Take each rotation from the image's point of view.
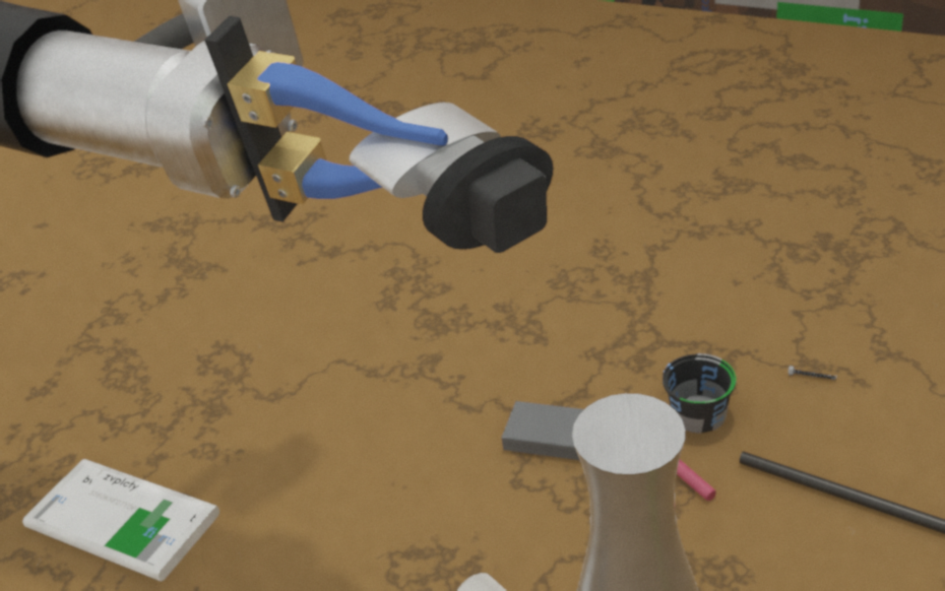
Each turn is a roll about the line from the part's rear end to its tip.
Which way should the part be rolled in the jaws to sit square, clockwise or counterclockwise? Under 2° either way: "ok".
counterclockwise
